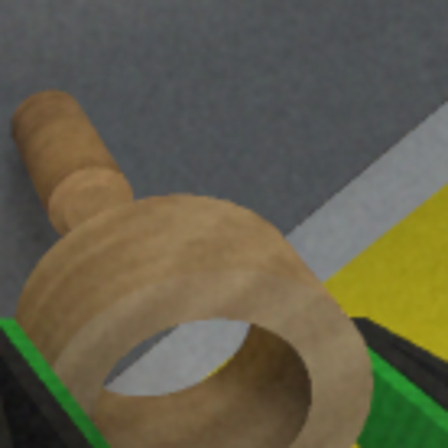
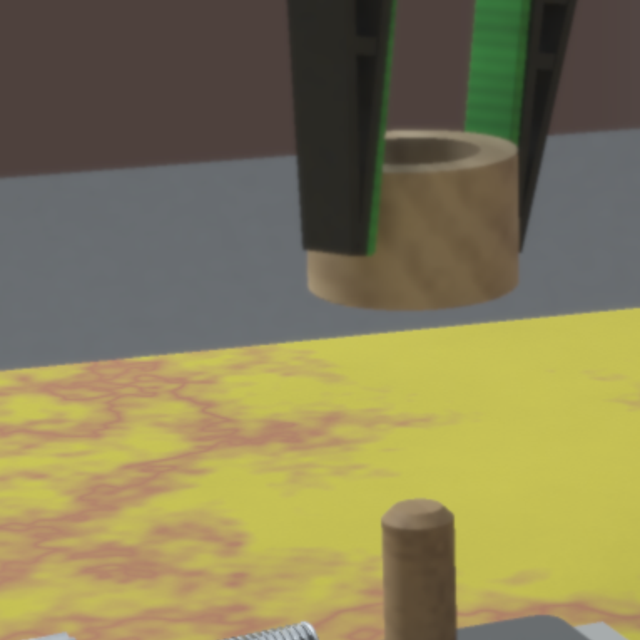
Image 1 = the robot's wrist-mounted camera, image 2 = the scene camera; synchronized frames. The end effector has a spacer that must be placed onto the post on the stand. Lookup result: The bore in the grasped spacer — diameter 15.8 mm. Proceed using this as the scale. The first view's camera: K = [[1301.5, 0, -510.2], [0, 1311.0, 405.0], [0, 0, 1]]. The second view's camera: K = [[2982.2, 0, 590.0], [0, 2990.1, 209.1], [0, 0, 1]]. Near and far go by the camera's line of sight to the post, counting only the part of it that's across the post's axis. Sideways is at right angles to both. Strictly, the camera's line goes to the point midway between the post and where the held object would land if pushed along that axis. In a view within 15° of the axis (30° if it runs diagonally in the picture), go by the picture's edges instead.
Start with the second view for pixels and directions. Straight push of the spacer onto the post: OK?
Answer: Yes. It's lined up and straight, so guide it straight on.
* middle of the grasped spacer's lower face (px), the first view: [155, 319]
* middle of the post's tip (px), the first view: [93, 210]
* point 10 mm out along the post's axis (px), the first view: [112, 247]
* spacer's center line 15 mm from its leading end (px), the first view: [198, 403]
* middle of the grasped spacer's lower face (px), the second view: [414, 285]
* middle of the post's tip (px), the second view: [417, 506]
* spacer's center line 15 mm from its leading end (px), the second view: [411, 156]
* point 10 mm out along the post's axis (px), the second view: [415, 423]
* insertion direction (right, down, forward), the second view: [0.01, 0.98, 0.21]
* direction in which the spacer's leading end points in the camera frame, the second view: [0.01, 0.98, 0.22]
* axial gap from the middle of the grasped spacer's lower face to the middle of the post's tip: 26.4 mm
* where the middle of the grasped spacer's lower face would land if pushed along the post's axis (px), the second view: [419, 505]
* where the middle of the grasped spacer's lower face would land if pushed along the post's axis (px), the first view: [95, 210]
